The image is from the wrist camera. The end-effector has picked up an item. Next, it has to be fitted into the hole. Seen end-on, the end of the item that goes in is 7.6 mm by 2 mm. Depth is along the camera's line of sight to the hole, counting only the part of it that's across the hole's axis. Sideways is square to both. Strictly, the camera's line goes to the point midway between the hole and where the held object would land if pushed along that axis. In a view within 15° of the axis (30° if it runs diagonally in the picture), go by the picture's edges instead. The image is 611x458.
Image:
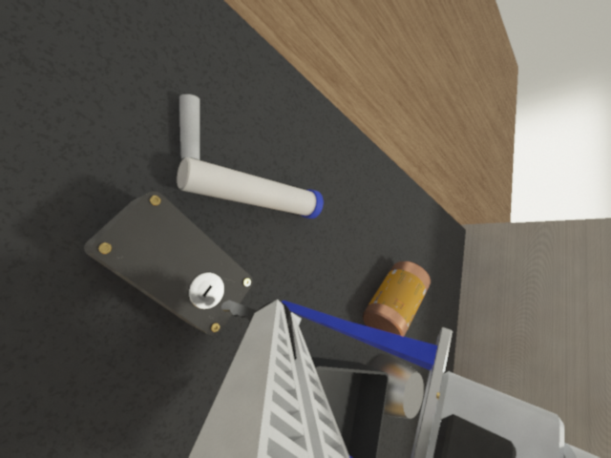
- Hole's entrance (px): (207, 290)
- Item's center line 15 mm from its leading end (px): (237, 310)
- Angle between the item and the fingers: 45°
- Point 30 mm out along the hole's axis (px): (230, 297)
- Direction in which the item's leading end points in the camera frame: [-0.74, -0.05, 0.67]
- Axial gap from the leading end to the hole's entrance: 5.9 mm
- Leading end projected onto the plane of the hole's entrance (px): (219, 303)
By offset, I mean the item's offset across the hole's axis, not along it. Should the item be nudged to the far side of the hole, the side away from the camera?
No
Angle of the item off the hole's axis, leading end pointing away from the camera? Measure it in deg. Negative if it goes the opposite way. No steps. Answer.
-7
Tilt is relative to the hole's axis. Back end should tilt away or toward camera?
toward
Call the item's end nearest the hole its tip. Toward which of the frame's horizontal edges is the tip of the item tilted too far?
Toward the top edge
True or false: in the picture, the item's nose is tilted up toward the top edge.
True
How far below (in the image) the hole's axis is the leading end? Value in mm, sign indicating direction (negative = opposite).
5.3
